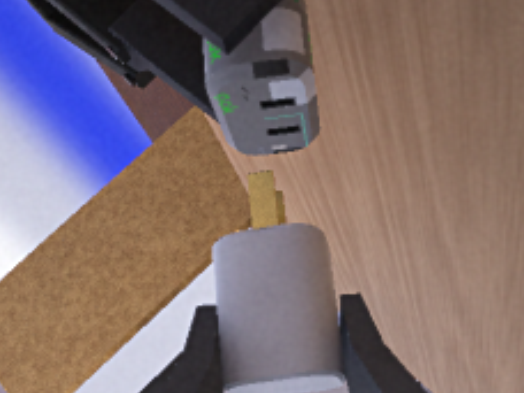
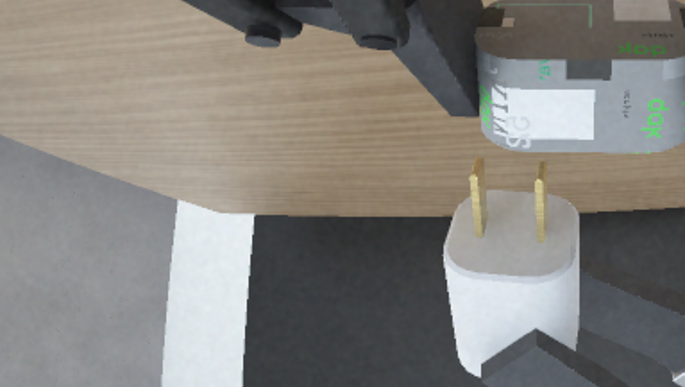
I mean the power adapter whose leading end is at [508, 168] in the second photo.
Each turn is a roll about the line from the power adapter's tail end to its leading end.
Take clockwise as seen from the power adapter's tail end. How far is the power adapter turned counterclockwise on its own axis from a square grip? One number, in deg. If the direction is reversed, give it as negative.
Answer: 10
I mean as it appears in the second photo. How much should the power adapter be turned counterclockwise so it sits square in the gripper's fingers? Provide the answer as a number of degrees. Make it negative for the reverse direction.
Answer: 10
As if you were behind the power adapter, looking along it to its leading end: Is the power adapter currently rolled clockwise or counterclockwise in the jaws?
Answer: counterclockwise
